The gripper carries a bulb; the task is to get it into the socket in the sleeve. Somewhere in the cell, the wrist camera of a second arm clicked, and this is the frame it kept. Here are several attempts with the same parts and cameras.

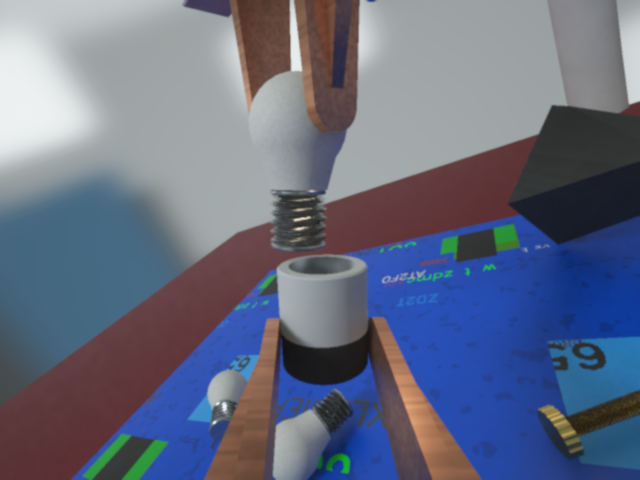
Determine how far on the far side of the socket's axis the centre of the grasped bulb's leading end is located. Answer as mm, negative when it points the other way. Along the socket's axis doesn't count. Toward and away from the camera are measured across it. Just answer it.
6.7

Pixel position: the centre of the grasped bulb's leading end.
(298, 246)

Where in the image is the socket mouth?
(321, 264)

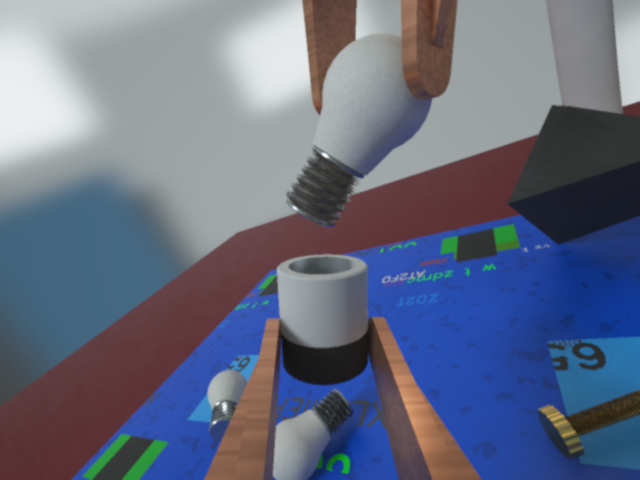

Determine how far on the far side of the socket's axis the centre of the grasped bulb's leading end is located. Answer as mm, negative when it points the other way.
3.7

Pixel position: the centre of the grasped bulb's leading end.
(309, 212)

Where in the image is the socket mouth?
(321, 264)
